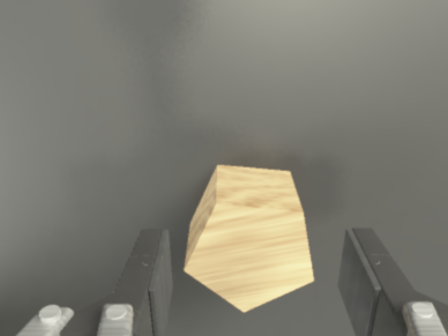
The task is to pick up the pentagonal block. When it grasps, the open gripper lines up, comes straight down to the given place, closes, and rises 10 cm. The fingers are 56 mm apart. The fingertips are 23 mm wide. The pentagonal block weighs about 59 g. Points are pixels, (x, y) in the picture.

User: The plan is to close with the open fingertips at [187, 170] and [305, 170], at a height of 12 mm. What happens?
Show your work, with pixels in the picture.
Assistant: Way in: clear.
The fingers overlap it by 31 mm from their tips.
Width at the pads: 40 mm
Once gripped, the pads press on it about 20° from head-on.
Weight: about 59 g
Center of mass: [249, 233], 24 mm horizontally from the middle of where it's gripped
The pads can hold that.
Answer: It's held firmly, and lifts cleanly.
